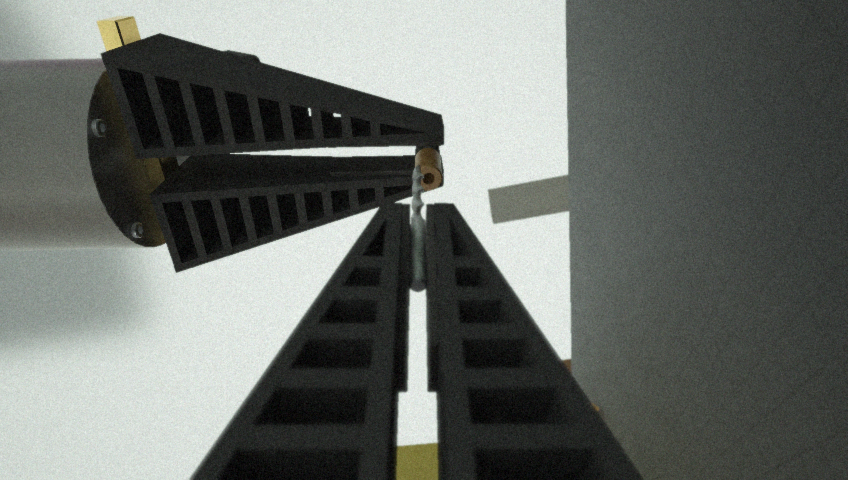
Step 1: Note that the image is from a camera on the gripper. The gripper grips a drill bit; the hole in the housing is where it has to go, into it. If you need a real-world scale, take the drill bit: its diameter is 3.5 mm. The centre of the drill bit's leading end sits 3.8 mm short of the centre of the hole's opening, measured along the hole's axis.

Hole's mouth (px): (428, 178)
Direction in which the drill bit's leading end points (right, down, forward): [-0.01, -0.52, 0.85]
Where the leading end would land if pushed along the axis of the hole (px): (418, 164)
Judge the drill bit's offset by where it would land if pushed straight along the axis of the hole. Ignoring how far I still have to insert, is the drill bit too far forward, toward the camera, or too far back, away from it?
It's too far forward.
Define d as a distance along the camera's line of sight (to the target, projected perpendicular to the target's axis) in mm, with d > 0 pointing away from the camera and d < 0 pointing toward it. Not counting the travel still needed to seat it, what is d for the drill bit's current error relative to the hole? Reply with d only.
-5
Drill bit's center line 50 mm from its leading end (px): (417, 267)
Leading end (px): (418, 169)
